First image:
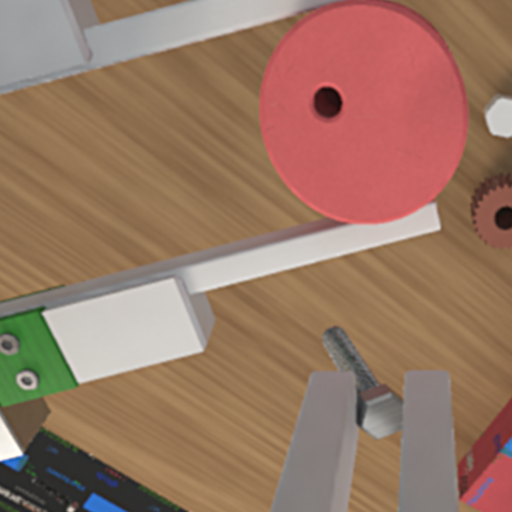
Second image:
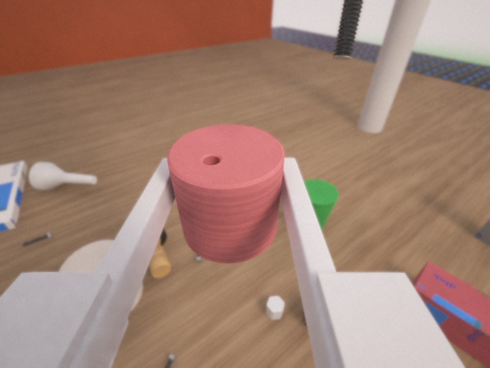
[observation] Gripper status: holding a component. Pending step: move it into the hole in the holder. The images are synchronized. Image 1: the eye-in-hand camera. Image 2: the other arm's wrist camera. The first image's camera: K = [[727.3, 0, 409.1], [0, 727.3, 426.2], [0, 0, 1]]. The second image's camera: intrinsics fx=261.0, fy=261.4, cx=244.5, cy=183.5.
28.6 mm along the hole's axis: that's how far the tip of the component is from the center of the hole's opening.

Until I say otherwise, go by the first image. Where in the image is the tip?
(333, 337)
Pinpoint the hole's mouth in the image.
(327, 102)
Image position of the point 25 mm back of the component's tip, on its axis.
(381, 413)
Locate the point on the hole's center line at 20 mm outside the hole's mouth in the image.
(311, 119)
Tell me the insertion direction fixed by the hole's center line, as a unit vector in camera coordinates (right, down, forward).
[0.02, -0.51, 0.86]
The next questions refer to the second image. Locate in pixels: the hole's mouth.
(211, 158)
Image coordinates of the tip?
(341, 58)
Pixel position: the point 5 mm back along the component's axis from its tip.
(347, 32)
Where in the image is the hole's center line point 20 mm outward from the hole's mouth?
(204, 91)
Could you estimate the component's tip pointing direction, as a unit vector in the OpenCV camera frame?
[-0.10, 0.94, 0.33]
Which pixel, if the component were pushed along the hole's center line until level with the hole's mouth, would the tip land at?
(318, 167)
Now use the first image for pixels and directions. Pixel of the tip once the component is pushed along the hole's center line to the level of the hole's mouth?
(349, 277)
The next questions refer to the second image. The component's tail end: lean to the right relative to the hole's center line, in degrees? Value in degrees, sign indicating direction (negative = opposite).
4.2
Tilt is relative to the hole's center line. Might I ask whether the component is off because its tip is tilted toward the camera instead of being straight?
Yes
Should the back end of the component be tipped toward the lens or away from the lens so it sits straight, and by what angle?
Toward the lens, 20.2°
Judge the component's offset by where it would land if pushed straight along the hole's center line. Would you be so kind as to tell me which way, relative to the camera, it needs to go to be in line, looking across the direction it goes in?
Away from the camera
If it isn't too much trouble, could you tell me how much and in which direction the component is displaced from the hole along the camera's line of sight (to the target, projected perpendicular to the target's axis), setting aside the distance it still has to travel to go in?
1.9 mm toward the camera
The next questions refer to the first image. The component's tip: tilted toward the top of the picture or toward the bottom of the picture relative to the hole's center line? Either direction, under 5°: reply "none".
none
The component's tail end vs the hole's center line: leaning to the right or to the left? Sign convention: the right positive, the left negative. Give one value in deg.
20.5
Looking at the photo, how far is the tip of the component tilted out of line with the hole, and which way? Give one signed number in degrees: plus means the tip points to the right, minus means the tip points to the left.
-20.5°
